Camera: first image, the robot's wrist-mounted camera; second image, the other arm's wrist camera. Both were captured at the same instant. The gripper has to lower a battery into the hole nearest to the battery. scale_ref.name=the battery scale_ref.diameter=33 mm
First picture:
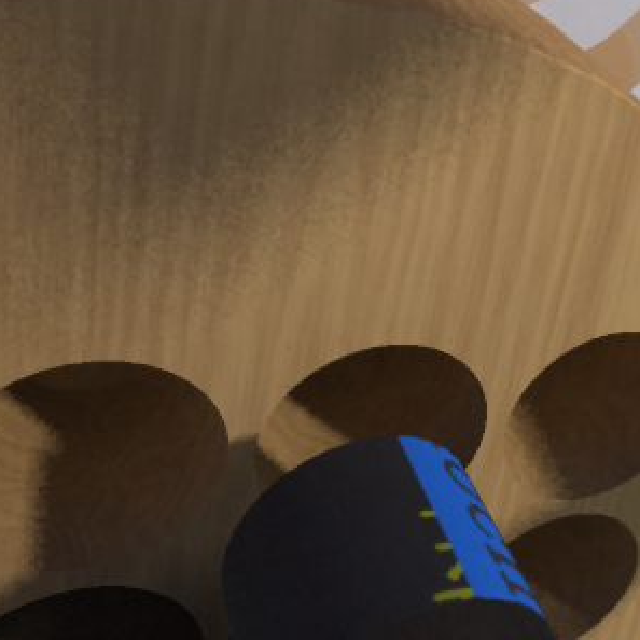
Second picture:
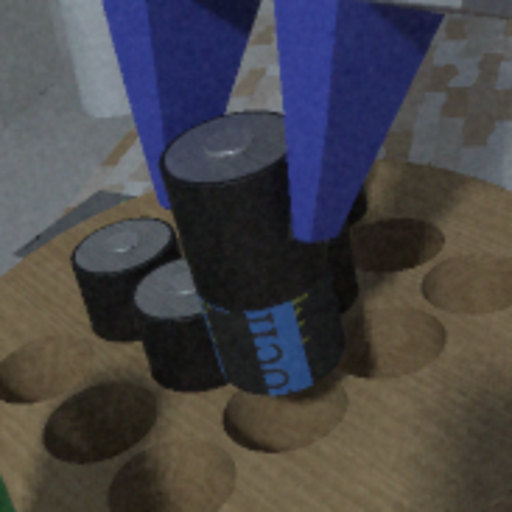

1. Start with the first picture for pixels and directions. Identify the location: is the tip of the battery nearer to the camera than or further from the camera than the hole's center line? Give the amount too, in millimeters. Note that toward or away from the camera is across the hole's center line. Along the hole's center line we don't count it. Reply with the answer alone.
further, 1 mm
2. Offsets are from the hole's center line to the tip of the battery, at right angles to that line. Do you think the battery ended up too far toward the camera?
No
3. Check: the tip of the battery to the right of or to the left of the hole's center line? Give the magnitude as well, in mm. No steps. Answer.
left, 6 mm
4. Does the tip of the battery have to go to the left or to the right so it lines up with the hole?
right
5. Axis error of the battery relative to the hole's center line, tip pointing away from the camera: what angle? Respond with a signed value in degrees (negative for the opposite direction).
+1
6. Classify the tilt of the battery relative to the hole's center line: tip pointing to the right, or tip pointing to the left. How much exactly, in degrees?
left, 4°
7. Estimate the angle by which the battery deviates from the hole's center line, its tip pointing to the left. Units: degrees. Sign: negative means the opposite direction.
+4
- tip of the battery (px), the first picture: (353, 539)
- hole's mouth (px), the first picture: (376, 441)
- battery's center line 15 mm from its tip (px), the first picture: (388, 632)
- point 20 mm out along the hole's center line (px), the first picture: (411, 549)
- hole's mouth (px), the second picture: (284, 408)
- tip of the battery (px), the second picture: (282, 351)
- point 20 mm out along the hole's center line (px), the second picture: (270, 347)
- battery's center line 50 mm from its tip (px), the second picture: (239, 186)
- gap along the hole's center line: 14 mm
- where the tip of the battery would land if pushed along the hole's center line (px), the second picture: (292, 392)
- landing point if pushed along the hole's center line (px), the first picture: (334, 465)
